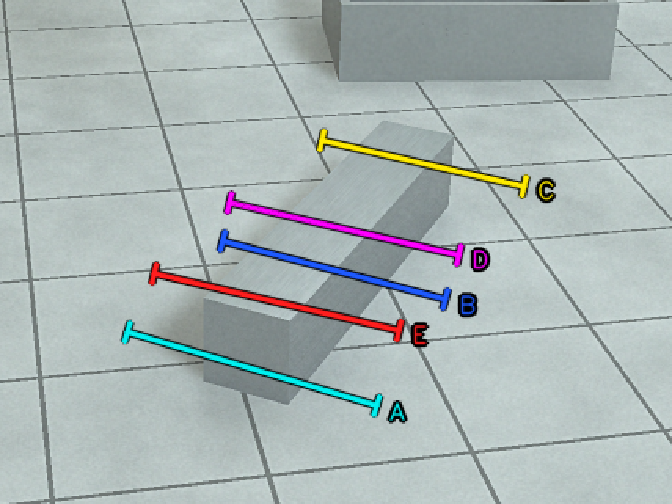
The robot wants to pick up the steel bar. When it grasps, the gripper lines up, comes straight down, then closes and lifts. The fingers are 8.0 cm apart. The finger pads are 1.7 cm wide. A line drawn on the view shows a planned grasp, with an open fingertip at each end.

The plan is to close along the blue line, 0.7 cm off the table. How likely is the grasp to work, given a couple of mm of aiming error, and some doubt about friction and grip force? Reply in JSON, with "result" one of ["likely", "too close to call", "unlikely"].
{"result": "likely"}
